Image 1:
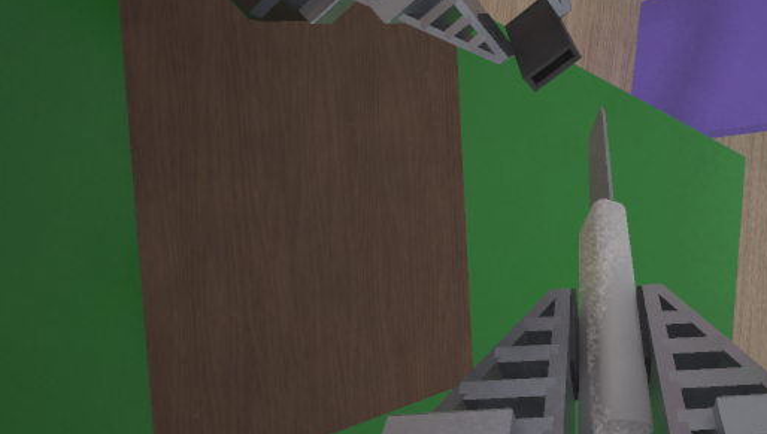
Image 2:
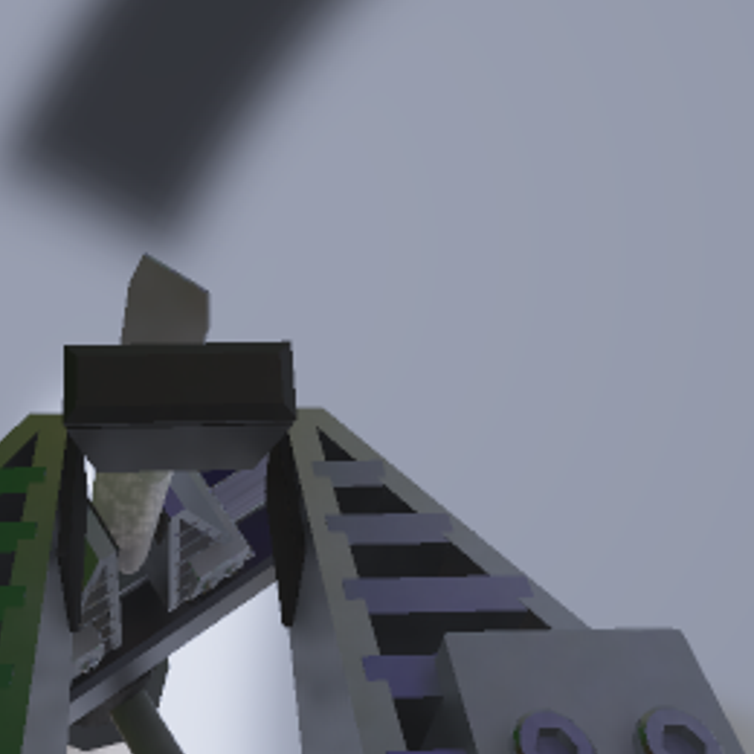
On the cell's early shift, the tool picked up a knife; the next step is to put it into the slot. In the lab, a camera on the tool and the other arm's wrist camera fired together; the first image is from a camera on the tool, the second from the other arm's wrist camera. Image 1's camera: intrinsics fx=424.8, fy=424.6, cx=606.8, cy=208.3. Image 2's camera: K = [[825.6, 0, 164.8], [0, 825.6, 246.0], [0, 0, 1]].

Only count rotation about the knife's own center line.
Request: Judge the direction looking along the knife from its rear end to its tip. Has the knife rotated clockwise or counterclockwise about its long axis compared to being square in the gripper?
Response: Clockwise

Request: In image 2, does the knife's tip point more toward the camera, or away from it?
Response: Toward

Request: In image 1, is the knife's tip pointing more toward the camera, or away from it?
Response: Away

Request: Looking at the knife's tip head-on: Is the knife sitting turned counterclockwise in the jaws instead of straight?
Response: Yes
